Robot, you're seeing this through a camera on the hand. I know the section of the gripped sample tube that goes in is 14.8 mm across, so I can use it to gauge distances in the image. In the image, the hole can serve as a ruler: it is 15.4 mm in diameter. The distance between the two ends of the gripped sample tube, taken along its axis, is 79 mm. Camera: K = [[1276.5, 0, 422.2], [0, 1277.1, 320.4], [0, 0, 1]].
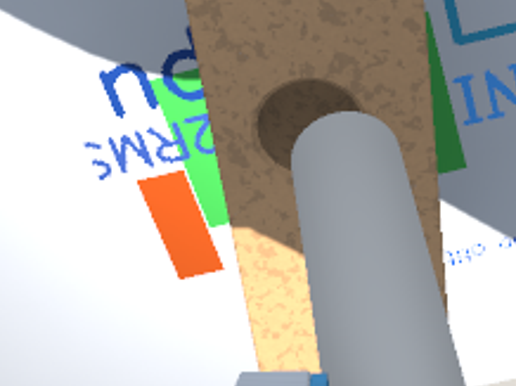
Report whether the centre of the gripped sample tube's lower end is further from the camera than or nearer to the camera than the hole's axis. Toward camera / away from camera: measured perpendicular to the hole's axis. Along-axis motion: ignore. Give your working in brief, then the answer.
Tip at [345, 156], hole at [310, 131]
Gap along the axis ≈ 12.6 mm
Pushed straight in, it lands at [343, 111]
Its miss has a component of 19.7 px nearer to the camera
Scale that way ≈ 6.15 px/mm
Offset = 19.7 / 6.15 = 3.2 mm
=> nearer
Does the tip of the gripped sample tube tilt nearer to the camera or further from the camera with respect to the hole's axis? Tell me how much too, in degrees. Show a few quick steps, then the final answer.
If it were straight, the gripped sample tube would be seen about 31° from end-on
It's seen about 31° from end-on
Its back end leans 31 - 31 = 0°
=> 0 deg
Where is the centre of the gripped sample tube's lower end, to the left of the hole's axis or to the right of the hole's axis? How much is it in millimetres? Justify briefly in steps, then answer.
Tip at [345, 156], hole at [310, 131]
Gap along the axis ≈ 12.6 mm
Pushed straight in, it lands at [343, 111]
Its miss has a component of 33.3 px to the right
Scale that way ≈ 6.97 px/mm
Offset = 33.3 / 6.97 = 4.8 mm
=> 4.8 mm right
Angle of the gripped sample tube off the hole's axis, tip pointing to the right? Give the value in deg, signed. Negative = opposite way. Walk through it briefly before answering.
Tip at [345, 156]
30 mm back along its center line: [372, 286]
If it were straight, that would be at [349, 288]
The difference has a component of 22.6 px to the right
At about 8.54 px/mm, that's 22.6 / 8.54 = 2.6 mm
Its back end leans asin(2.6 / 30) = 5° that way, so its tip points to the left
=> -5
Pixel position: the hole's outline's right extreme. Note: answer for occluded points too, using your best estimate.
[363, 131]
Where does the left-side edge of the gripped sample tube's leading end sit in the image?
[296, 159]
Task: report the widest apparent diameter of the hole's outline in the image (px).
107
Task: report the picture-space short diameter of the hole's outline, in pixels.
93
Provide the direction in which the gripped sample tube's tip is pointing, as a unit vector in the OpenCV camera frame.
[-0.15, -0.61, 0.78]
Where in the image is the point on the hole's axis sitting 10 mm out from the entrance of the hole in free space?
[310, 167]
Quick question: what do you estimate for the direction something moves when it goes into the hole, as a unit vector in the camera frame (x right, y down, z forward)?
[-0.07, -0.61, 0.79]
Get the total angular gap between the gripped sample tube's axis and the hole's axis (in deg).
5
